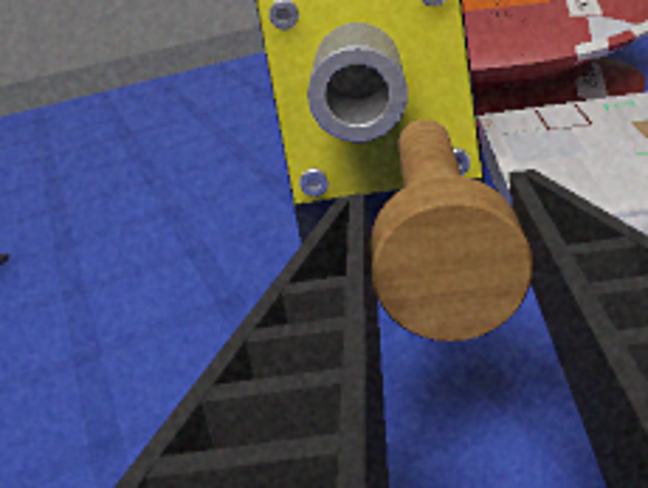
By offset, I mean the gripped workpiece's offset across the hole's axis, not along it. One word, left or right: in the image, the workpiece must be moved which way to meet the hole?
left
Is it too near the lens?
No
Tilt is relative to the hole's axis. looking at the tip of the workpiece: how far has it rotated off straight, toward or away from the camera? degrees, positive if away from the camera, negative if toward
-2.6°
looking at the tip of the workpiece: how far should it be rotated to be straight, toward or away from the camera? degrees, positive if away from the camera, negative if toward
+2.6°
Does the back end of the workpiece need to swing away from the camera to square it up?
No
